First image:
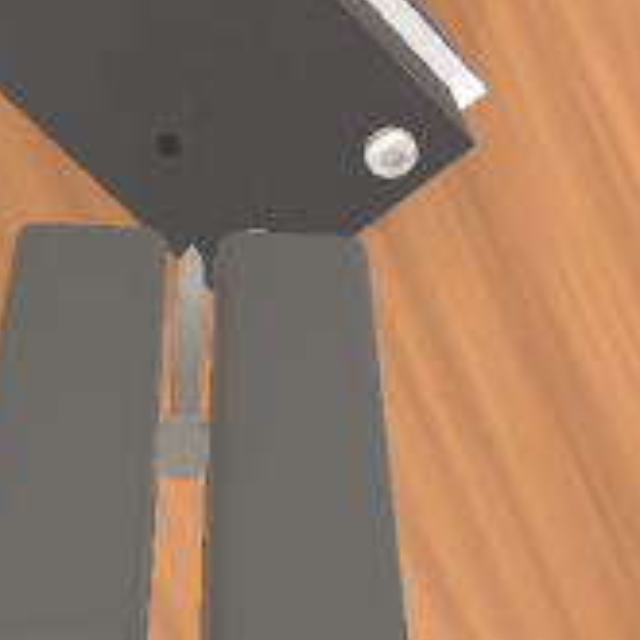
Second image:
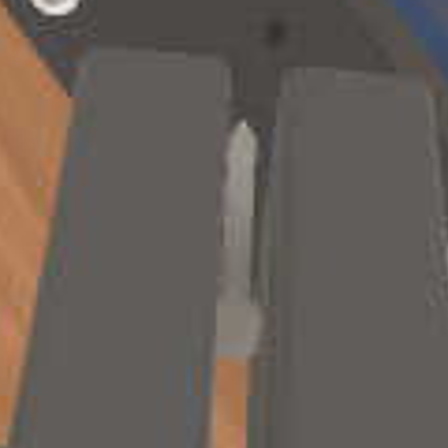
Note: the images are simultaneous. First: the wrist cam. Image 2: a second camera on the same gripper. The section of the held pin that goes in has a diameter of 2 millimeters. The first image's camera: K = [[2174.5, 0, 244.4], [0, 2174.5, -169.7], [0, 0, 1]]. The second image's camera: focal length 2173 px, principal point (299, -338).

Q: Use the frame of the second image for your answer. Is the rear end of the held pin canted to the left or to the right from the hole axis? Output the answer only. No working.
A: right
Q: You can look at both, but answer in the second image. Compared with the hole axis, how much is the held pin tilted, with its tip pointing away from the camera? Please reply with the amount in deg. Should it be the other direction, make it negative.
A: -3.0
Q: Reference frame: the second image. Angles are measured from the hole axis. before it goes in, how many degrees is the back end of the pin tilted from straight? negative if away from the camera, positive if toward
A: -3.0°
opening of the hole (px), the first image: (169, 145)
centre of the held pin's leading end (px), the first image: (191, 246)
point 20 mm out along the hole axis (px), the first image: (199, 289)
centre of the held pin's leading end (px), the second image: (243, 121)
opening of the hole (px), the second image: (274, 35)
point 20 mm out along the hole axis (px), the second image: (234, 138)
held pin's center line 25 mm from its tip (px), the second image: (233, 318)
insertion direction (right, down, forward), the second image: [0.14, -0.22, 0.96]
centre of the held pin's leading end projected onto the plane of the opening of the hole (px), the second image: (273, 43)
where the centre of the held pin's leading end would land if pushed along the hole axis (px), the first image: (169, 138)
